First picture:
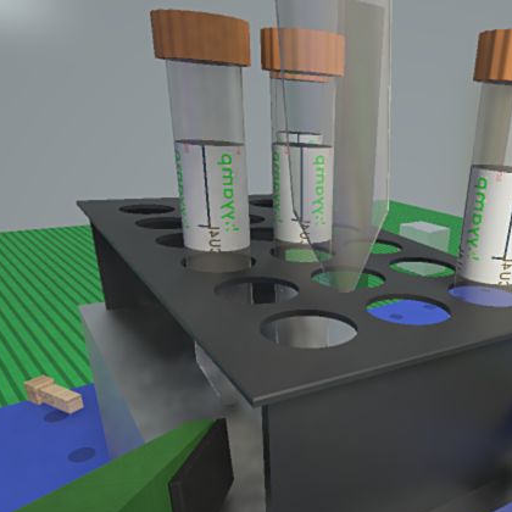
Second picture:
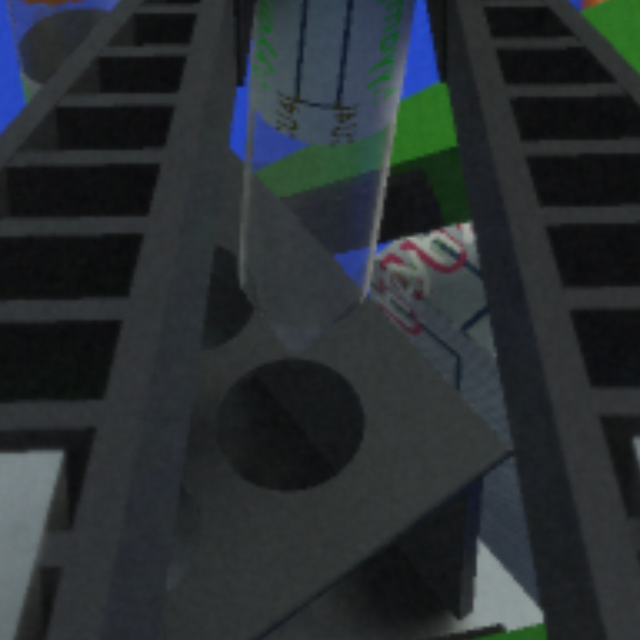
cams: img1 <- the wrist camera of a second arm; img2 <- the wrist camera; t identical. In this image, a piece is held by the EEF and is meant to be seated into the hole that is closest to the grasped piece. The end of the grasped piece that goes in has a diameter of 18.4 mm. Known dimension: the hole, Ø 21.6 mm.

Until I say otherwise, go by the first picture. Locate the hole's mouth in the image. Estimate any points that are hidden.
(309, 327)
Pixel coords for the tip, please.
(343, 288)
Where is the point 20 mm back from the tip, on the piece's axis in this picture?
(340, 190)
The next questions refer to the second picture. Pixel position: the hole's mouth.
(290, 422)
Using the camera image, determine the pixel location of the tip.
(297, 337)
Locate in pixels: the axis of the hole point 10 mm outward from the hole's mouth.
(287, 380)
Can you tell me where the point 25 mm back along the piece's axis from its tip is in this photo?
(309, 231)
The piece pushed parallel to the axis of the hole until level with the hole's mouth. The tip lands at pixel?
(299, 378)
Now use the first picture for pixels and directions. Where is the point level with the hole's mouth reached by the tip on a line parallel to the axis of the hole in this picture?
(341, 331)
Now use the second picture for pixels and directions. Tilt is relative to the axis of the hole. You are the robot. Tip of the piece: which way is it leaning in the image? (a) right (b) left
b
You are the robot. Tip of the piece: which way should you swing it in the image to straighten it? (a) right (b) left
a
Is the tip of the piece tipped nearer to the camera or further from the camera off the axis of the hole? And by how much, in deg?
further, 4°
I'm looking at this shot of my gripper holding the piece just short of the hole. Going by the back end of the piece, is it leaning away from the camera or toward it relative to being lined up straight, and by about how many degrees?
Toward the camera, 4°
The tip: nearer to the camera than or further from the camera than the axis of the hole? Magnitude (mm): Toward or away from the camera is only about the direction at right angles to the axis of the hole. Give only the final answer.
further, 7.3 mm
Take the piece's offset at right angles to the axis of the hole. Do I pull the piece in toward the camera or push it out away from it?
Pull it in toward the camera, 7.3 mm.
